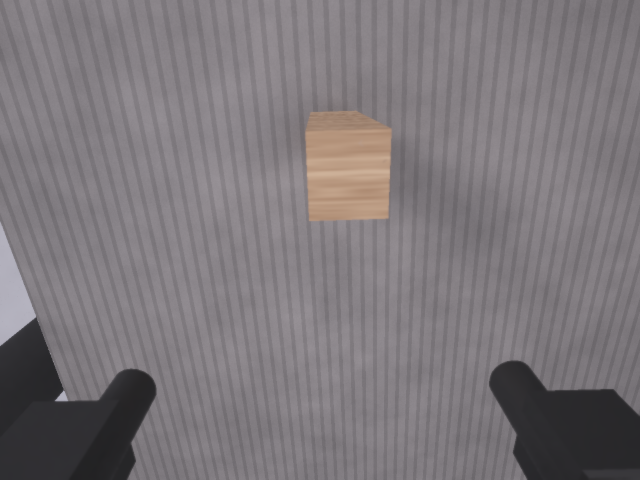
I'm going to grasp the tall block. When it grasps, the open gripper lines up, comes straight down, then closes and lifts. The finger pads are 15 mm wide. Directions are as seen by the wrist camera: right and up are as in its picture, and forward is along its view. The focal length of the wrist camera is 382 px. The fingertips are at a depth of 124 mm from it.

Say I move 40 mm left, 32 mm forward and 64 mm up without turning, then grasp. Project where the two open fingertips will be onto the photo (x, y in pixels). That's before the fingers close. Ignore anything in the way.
(93, 197) and (356, 192)

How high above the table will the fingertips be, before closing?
110 mm

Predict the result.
A finger hits the tall block on the way in.
